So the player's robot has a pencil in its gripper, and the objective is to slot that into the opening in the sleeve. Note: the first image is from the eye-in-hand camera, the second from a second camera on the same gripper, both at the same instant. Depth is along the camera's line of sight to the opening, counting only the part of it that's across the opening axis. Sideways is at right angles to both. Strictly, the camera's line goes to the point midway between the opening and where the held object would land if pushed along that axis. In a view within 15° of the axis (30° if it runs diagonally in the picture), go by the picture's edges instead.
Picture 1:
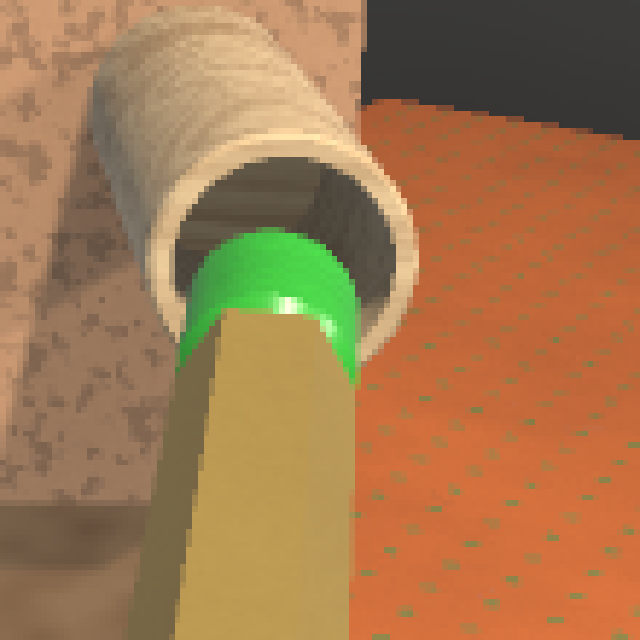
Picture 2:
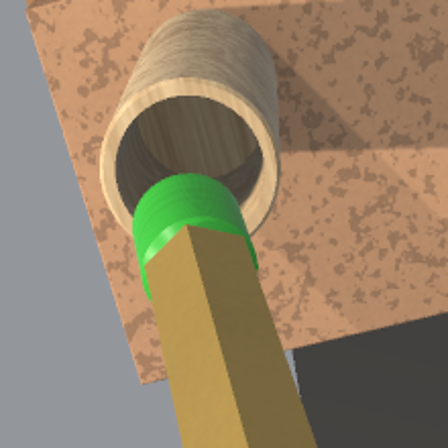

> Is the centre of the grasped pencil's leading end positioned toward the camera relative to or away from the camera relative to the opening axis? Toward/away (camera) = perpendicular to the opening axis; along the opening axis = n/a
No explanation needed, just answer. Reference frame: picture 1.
toward

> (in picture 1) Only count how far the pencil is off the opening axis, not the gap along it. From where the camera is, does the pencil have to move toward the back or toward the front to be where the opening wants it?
back

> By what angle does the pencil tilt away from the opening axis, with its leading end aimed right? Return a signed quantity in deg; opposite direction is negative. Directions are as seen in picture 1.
13

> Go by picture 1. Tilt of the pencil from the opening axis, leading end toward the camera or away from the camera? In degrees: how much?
0 degrees

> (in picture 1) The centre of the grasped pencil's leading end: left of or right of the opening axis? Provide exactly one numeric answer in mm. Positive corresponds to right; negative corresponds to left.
-2

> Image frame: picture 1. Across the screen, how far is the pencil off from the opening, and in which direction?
2 mm to the left
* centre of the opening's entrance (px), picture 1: (284, 266)
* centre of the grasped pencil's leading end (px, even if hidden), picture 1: (273, 302)
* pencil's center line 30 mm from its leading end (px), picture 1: (247, 543)
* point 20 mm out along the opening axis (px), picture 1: (338, 365)
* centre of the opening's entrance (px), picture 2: (190, 172)
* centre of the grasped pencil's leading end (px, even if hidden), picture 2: (186, 222)
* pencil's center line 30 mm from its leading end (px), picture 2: (230, 381)
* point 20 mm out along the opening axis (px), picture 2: (179, 227)
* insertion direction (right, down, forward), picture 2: [0.00, -0.47, 0.88]
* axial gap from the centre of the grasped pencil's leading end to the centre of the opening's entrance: 10 mm
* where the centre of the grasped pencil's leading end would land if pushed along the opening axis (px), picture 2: (190, 195)
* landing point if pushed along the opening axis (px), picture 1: (250, 258)

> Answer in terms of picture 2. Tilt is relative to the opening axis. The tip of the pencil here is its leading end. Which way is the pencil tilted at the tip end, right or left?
Left

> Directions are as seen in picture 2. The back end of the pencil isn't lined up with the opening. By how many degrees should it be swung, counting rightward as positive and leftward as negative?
-9°
